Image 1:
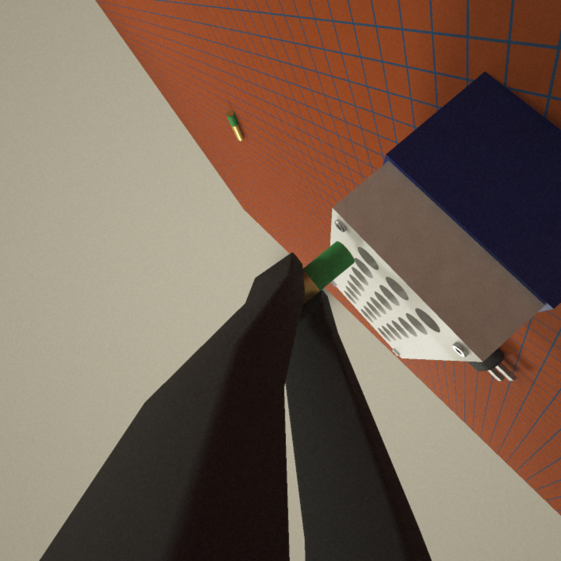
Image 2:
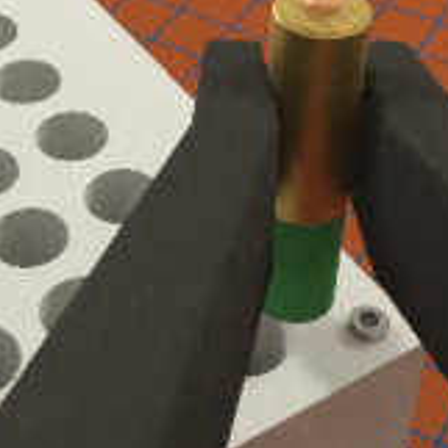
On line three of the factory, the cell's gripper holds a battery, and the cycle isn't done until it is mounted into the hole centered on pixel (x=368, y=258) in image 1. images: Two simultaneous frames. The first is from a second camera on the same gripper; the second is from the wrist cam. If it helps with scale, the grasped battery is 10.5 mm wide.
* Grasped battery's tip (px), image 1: (346, 251)
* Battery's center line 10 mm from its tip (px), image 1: (325, 268)
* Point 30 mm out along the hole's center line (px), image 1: (306, 311)
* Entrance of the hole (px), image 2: (244, 340)
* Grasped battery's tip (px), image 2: (292, 294)
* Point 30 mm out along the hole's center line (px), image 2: (257, 168)
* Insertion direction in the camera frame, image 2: [0.00, 0.79, 0.61]
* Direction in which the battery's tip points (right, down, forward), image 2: [-0.01, 0.82, 0.58]
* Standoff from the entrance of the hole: 4.1 mm
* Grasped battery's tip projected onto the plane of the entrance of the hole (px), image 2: (290, 314)
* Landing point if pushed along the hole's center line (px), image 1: (354, 244)
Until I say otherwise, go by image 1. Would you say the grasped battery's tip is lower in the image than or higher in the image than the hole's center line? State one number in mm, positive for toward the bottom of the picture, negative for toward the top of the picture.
-7.3
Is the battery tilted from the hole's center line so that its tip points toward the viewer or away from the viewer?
Toward
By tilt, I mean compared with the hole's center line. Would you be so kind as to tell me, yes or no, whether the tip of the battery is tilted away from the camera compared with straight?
No
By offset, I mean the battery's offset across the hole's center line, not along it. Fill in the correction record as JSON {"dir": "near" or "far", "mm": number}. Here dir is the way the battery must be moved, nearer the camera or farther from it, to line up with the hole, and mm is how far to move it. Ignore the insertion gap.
{"dir": "near", "mm": 1.3}
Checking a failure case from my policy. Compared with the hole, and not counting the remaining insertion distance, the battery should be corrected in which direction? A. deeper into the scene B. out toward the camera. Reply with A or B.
B
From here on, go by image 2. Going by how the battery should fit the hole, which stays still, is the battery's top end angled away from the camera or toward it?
The top end is angled 2 degrees away from the camera.
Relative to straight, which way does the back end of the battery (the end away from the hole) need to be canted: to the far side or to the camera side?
Camera side
